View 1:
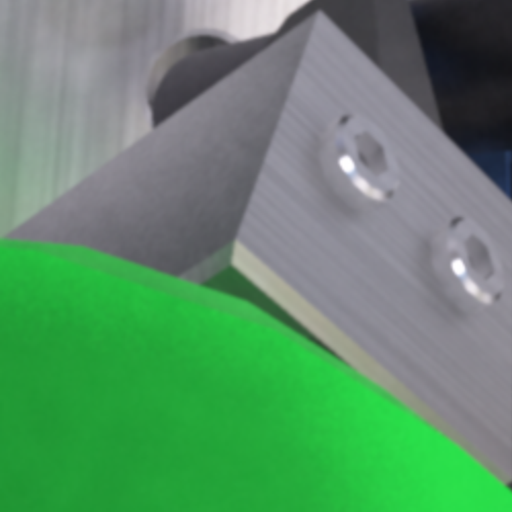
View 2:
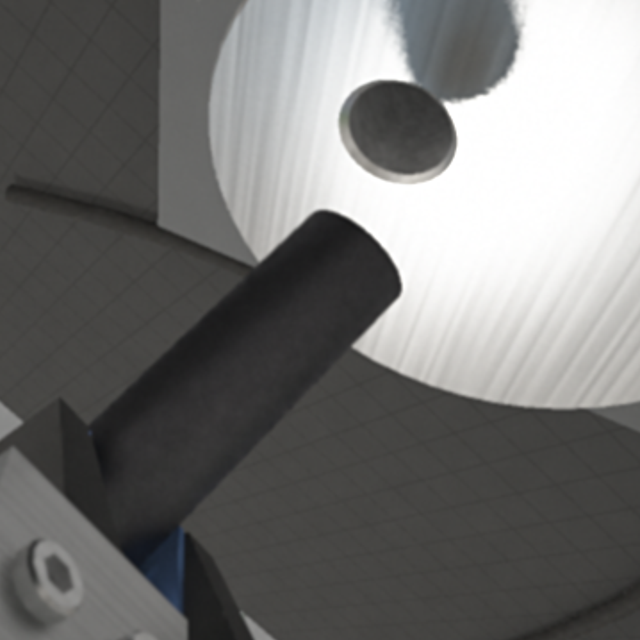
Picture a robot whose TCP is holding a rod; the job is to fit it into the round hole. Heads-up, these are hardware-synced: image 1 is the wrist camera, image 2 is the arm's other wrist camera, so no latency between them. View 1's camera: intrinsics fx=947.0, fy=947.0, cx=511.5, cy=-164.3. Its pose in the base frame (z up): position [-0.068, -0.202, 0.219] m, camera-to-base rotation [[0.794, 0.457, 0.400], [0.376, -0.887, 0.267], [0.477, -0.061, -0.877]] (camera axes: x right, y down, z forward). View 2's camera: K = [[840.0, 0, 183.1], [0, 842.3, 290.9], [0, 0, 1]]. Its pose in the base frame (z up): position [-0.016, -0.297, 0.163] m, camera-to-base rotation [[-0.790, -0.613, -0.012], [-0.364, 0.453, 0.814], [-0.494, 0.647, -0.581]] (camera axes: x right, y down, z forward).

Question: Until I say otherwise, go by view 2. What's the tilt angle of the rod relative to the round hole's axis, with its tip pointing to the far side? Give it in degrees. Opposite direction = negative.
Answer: -17
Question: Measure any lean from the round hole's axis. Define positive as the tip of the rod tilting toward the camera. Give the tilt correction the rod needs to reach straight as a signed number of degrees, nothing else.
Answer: -17
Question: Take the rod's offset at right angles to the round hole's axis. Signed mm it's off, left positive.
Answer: -3.9 mm
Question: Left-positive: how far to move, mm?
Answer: 3.9 mm
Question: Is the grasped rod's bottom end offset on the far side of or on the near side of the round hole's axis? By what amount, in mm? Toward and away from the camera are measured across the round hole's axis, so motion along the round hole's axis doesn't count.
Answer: 0.5 mm to the far side
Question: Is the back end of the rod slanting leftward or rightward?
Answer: It slants leftward.
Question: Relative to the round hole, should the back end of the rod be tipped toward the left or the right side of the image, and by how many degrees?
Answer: Toward the right side, 12 degrees
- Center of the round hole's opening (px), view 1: (200, 86)
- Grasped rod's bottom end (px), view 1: (209, 109)
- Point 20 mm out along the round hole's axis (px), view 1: (227, 110)
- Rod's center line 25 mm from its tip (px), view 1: (310, 93)
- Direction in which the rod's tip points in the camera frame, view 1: [-0.69, 0.27, 0.67]
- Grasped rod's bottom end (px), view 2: (353, 256)
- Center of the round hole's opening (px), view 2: (396, 134)
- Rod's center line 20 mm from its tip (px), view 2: (250, 359)
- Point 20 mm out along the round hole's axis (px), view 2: (345, 213)
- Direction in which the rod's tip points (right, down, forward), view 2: [0.70, -0.65, 0.28]
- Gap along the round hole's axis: 25.6 mm
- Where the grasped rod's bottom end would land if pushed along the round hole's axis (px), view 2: (417, 150)
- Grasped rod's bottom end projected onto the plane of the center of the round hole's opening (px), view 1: (177, 79)
